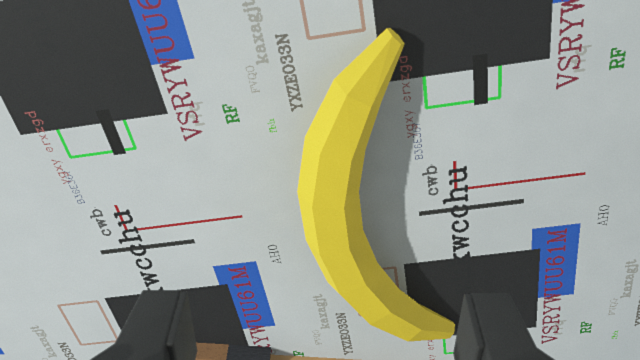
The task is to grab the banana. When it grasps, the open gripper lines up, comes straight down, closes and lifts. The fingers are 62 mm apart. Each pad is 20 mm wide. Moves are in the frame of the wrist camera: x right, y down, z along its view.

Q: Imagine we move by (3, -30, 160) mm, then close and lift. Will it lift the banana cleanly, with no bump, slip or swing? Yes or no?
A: Yes

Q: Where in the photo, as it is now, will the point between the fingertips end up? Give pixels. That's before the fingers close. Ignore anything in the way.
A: (327, 187)

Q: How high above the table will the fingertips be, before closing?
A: 5 mm

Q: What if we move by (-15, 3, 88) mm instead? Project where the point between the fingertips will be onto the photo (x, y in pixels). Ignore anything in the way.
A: (284, 277)

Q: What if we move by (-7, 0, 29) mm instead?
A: (299, 298)

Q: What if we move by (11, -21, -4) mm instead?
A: (373, 233)

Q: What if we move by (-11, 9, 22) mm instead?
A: (282, 339)

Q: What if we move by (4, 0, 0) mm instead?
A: (343, 322)

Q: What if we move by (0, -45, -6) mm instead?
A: (325, 128)

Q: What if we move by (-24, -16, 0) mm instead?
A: (221, 252)
